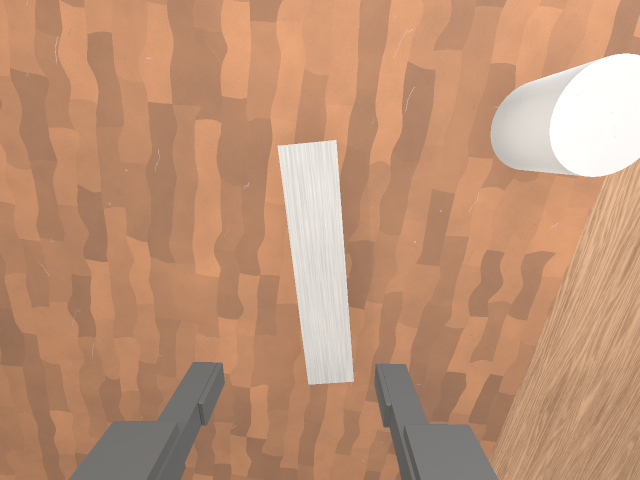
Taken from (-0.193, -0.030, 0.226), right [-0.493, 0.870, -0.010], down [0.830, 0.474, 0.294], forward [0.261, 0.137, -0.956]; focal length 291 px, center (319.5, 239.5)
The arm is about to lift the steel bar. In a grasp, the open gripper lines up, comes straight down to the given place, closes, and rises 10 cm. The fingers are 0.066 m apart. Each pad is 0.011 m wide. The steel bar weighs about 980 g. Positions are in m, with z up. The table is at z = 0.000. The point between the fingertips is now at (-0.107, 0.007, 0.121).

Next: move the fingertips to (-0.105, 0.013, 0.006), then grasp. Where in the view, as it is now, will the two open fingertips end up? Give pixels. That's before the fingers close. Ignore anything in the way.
(275, 274) and (356, 274)

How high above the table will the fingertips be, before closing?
0.006 m

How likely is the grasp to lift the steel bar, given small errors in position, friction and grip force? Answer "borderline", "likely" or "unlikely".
likely
